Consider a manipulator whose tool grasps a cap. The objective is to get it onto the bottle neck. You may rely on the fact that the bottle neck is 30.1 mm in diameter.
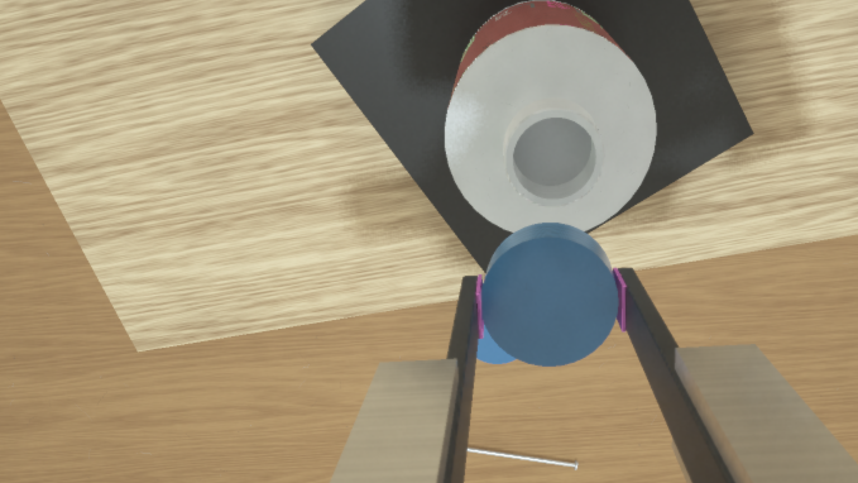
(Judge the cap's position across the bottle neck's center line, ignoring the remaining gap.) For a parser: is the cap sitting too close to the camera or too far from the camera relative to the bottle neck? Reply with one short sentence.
It is too far from the camera.
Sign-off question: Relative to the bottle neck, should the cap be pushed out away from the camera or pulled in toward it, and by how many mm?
In toward the camera, 25 mm
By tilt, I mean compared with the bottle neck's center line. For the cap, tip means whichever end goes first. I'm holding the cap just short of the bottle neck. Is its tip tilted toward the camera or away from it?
Away from the camera.
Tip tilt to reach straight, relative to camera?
9° toward the camera.
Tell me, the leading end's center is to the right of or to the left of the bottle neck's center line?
left
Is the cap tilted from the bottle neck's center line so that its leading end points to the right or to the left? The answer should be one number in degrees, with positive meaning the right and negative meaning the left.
3
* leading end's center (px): (549, 284)
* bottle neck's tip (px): (554, 159)
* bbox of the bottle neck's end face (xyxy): [505, 110, 602, 205]
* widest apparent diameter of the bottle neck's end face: 99 px
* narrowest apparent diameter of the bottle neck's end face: 94 px
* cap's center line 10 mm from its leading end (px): (549, 296)
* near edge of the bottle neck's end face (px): (546, 110)
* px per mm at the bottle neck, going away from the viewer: 3.3
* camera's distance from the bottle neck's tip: 21.2 cm
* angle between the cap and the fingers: 4 degrees
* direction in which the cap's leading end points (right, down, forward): [0.07, -0.39, 0.92]
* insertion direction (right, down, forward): [0.00, -0.52, 0.86]
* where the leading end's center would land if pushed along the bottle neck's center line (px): (543, 240)
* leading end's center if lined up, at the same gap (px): (562, 195)
